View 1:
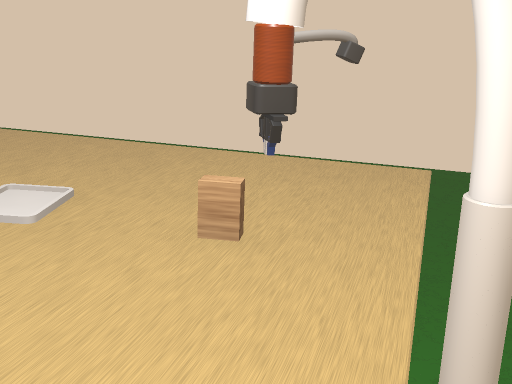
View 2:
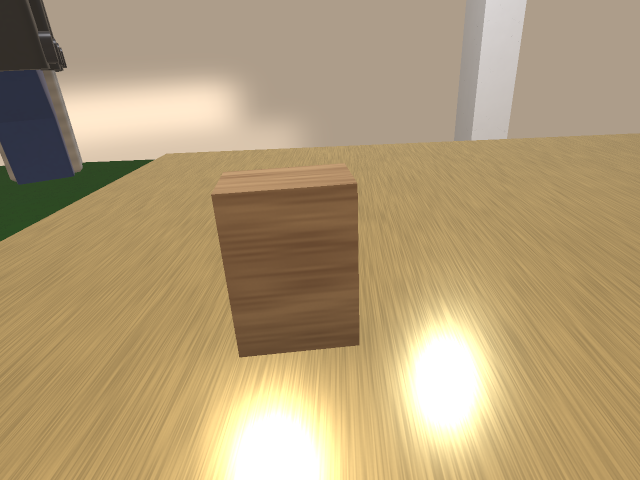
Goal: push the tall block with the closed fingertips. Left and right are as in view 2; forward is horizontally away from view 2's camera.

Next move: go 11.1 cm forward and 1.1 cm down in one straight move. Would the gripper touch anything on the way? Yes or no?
No
